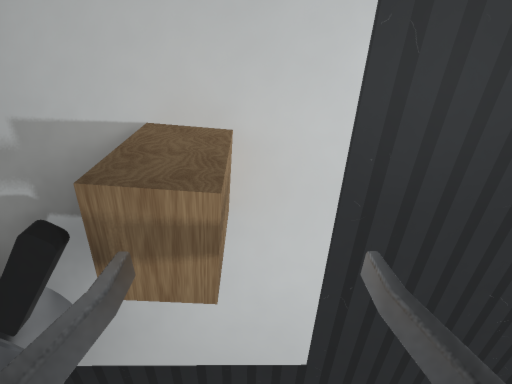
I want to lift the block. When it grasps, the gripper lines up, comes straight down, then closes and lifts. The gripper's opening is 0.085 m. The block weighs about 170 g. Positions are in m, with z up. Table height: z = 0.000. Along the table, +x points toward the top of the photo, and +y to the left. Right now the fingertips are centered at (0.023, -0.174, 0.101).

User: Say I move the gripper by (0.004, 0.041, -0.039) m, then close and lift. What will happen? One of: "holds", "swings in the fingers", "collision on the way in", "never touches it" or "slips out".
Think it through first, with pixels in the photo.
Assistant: Open fingertips: (74, 202) and (252, 202)
Their height above the table: 0.062 m
Way in: clear.
The fingers overlap it by 0.022 m from their tips.
Width at the pads: 0.055 m
Once gripped, the pads press on it head-on.
Weight: about 170 g
Center of mass: (177, 201), 0.012 m horizontally from the middle of where it's gripped
The pads can hold that.
Answer: holds

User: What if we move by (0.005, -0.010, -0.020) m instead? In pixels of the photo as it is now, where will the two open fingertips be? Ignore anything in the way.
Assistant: (171, 220) and (372, 221)

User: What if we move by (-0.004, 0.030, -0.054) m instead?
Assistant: (115, 198) and (272, 199)

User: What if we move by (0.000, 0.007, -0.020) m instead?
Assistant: (133, 231) and (330, 231)

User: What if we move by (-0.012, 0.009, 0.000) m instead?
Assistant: (116, 288) and (334, 288)
